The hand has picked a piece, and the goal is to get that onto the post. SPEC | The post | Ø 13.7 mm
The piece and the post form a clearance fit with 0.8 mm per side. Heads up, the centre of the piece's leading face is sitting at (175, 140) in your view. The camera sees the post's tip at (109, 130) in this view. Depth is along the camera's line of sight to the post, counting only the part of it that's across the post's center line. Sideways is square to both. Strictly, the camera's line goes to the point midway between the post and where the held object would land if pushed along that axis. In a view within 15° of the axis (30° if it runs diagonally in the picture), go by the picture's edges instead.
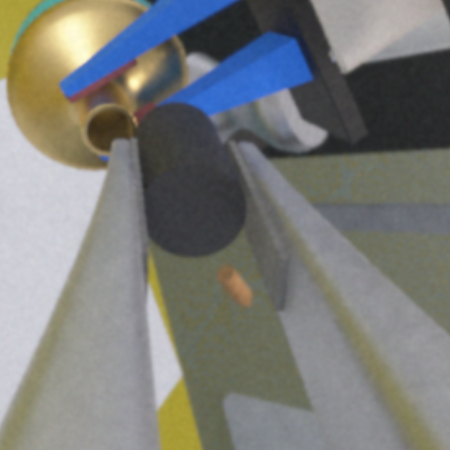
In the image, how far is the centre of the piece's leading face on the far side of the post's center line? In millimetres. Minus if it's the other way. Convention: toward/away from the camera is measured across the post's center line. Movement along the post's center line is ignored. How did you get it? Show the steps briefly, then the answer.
Leading end at (175, 140), post at (109, 130)
Gap along the axis ≈ 4.0 mm
Pushed straight on, it lands at (172, 133)
Its miss has a component of 24.0 px farther from the camera
Scale that way ≈ 3.79 px/mm
Offset = 24.0 / 3.79 = 6.3 mm
Answer: +6.3
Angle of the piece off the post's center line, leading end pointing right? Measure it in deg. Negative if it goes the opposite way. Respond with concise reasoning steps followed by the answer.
Leading end at (175, 140)
30 mm back along its center line: (192, 209)
If it were straight, that would be at (207, 206)
The difference has a component of 15.2 px left
At about 5.26 px/mm, that's 15.2 / 5.26 = 2.9 mm
Its rear end leans asin(2.9 / 30) = 6° that way, so its leading end points right
Answer: +6
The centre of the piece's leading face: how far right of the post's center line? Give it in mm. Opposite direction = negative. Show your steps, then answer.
Leading end at (175, 140), post at (109, 130)
Gap along the axis ≈ 4.0 mm
Pushed straight on, it lands at (172, 133)
Its miss has a component of 57.6 px right
Scale that way ≈ 4.09 px/mm
Offset = 57.6 / 4.09 = 14.1 mm
Answer: +14.1
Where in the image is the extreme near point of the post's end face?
(100, 106)
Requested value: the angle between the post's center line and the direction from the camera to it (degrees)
24°
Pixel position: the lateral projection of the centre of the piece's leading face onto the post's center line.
(111, 137)
